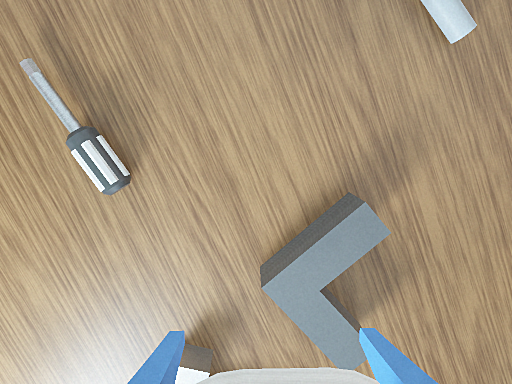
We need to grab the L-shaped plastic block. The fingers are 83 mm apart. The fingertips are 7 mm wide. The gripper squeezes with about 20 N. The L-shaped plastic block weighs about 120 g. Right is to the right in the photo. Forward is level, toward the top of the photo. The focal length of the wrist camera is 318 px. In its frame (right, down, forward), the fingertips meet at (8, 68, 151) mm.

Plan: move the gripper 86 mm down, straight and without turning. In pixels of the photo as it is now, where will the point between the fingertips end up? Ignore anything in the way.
(264, 262)

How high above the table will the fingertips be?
6 mm

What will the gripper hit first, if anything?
The L-shaped plastic block

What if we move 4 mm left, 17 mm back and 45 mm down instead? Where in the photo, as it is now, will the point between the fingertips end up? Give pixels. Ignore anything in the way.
(260, 314)

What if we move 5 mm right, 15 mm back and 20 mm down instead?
(278, 337)

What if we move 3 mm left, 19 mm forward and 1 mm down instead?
(266, 296)

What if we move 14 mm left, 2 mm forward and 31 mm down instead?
(243, 298)

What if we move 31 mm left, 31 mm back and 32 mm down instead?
(214, 349)

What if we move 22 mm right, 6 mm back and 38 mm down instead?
(304, 303)

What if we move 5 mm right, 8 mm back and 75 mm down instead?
(271, 279)

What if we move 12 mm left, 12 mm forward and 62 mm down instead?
(248, 260)
